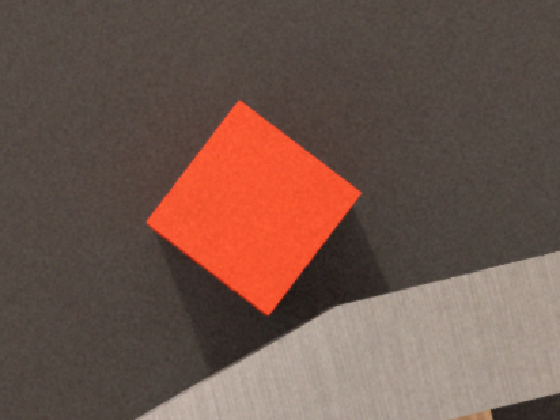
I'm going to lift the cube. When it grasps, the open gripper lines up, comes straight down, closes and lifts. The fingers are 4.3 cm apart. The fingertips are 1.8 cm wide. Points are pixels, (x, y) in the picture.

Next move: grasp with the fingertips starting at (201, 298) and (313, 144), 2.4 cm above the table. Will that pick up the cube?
Yes
